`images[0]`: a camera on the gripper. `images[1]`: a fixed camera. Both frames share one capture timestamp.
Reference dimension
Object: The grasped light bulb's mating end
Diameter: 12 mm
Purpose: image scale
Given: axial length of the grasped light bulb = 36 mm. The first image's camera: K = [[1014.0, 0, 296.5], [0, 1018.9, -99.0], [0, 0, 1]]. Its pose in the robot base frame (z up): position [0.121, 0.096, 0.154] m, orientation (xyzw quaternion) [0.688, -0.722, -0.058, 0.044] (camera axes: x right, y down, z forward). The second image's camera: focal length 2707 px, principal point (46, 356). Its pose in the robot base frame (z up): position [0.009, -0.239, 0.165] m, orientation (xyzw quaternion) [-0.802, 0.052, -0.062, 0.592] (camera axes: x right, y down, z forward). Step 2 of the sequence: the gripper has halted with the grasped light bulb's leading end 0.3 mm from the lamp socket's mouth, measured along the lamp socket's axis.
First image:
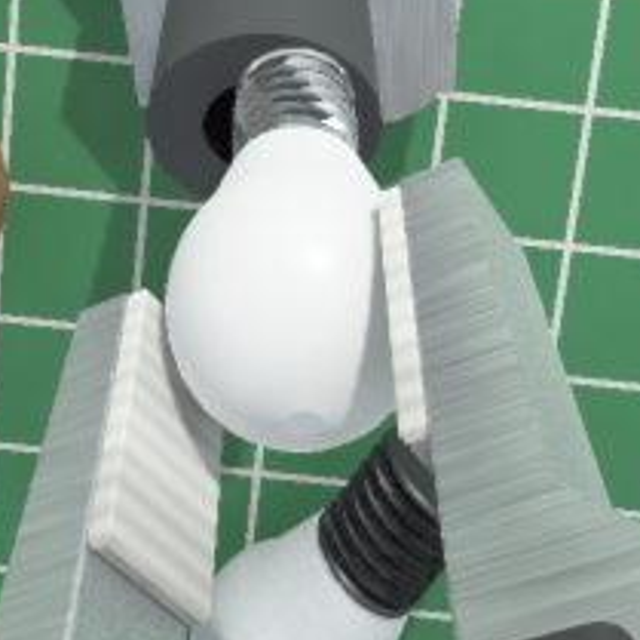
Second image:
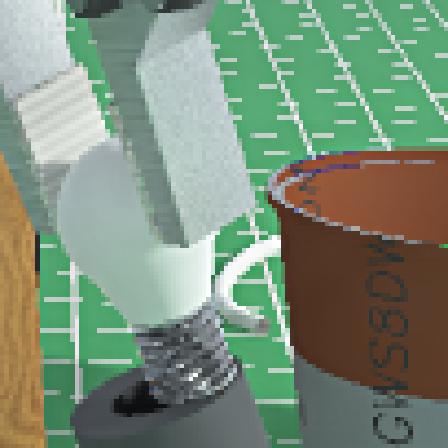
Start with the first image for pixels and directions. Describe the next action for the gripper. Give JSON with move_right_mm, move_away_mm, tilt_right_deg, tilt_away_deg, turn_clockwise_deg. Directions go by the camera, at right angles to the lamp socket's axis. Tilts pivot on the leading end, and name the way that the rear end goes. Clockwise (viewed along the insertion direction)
{"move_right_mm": -3.0, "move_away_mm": 5.3, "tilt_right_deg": -1, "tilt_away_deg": 1, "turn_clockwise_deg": 0}
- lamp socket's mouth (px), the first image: (264, 128)
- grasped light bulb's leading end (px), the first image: (294, 90)
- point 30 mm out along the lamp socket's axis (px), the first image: (254, 395)
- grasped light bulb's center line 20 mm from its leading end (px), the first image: (298, 246)
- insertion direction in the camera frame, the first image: [0.00, -0.50, 0.86]
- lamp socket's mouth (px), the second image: (155, 392)
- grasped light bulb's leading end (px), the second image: (195, 385)
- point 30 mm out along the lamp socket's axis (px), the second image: (83, 191)
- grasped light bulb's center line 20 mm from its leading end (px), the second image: (149, 250)
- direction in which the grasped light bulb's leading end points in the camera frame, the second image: [0.32, 0.88, 0.35]
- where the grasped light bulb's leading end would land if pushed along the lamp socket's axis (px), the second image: (195, 386)
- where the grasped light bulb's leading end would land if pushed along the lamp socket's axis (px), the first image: (294, 88)

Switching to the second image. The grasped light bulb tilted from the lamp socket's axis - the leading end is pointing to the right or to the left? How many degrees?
0.7° left
